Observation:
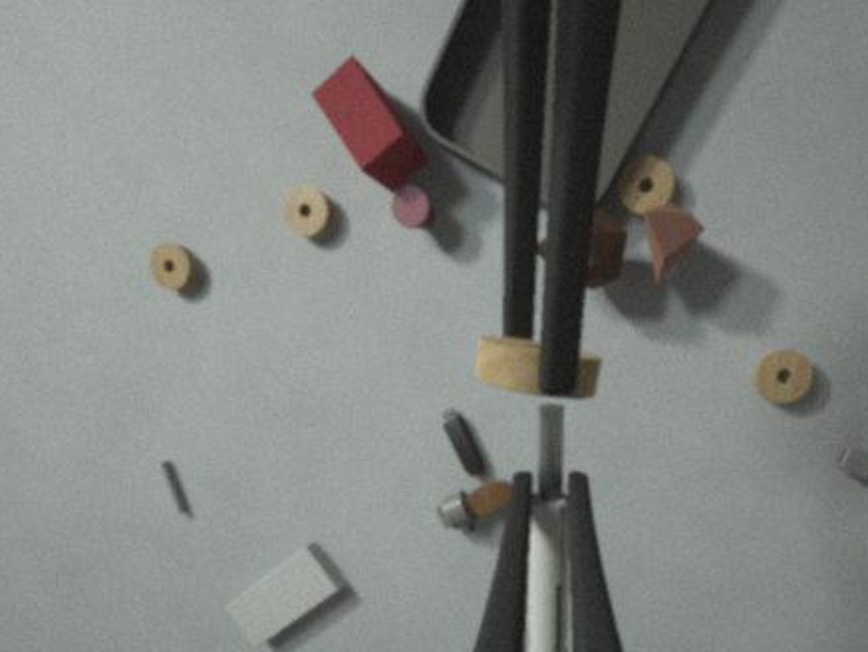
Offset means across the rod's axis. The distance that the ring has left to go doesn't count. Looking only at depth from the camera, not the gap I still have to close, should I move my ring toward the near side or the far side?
Toward the far side.
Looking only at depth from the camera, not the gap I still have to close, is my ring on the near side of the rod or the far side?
It's on the near side.
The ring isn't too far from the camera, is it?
No, it isn't.
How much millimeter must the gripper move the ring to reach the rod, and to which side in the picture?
4 mm to the right
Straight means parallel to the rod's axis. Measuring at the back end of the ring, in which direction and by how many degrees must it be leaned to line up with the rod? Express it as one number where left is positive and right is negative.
+9.0°
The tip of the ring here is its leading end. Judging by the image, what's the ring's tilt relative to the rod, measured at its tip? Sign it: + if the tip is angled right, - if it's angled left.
-9.0°
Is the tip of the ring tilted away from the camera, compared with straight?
No
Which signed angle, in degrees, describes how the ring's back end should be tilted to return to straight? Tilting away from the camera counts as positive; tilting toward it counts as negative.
-2.6°
